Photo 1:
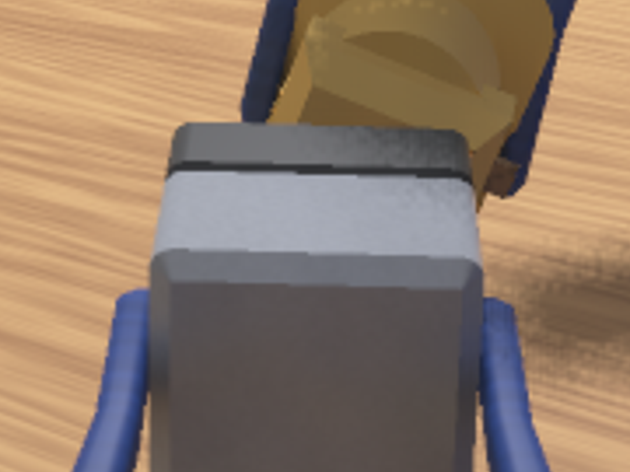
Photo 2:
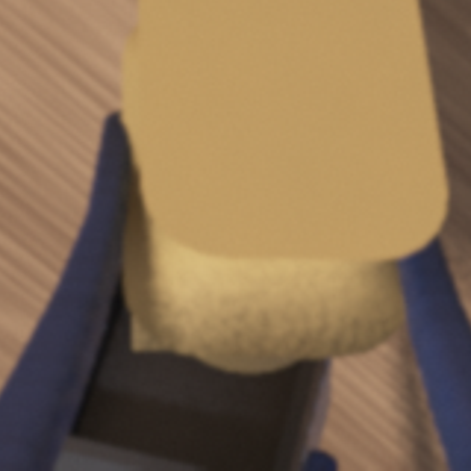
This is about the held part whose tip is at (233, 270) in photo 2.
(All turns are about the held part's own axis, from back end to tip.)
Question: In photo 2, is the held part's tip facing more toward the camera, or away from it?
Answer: away
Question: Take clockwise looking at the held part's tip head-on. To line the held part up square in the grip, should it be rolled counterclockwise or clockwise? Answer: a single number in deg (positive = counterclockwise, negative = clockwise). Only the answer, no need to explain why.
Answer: 5.2
